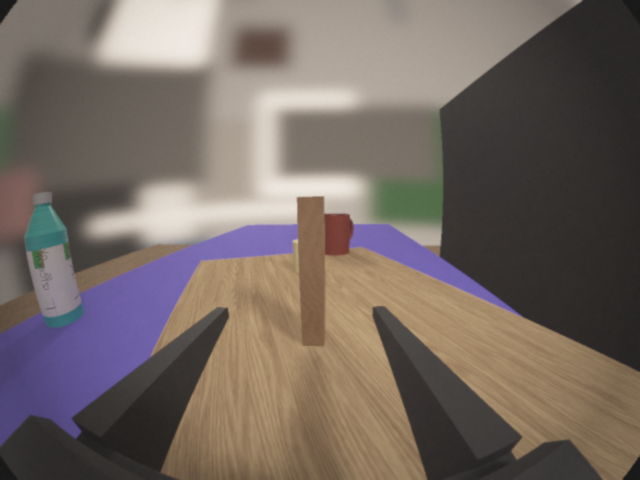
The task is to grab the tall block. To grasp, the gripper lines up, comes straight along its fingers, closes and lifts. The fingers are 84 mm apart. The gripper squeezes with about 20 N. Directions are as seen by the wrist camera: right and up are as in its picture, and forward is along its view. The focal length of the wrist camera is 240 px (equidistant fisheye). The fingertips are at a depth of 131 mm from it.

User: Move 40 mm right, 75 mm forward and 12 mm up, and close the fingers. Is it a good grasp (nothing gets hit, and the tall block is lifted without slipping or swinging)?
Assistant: No

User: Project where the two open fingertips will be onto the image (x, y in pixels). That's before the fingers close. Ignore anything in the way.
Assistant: (304, 275) and (398, 272)

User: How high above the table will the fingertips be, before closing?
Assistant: 61 mm

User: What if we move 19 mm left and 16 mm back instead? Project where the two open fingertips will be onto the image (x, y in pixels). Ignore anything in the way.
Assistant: (188, 316) and (343, 321)

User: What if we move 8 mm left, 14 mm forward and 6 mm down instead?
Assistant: (225, 314) and (354, 314)

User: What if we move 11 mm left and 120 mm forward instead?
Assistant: (259, 279) and (337, 278)

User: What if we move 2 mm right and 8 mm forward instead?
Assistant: (236, 308) and (373, 307)

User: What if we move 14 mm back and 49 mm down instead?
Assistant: (230, 393) and (371, 394)

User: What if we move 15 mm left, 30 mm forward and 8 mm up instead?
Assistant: (224, 287) and (342, 287)

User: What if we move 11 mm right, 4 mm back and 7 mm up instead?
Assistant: (242, 303) and (392, 299)

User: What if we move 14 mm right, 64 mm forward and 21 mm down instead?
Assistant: (273, 314) and (371, 311)
